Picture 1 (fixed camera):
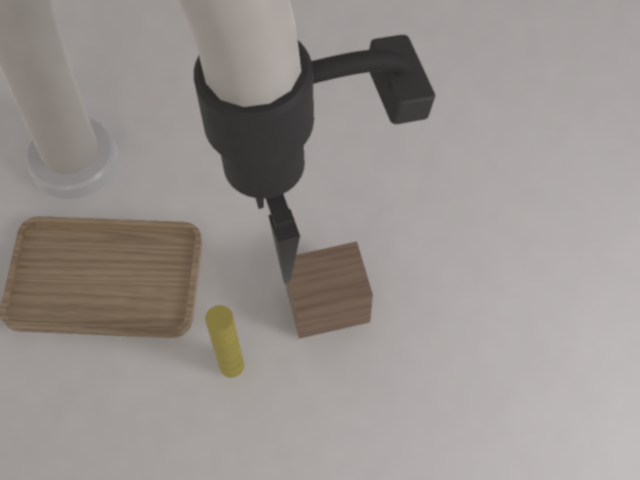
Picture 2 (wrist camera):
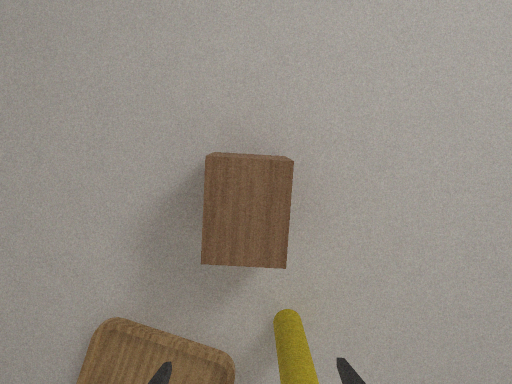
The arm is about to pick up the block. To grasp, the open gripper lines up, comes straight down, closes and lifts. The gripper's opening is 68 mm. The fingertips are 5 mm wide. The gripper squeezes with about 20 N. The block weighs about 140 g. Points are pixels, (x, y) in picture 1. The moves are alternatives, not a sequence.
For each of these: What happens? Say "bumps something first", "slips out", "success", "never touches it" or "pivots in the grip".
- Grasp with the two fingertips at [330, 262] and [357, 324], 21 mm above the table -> success
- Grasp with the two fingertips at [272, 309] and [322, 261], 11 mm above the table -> slips out
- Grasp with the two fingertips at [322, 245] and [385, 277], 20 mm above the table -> slips out
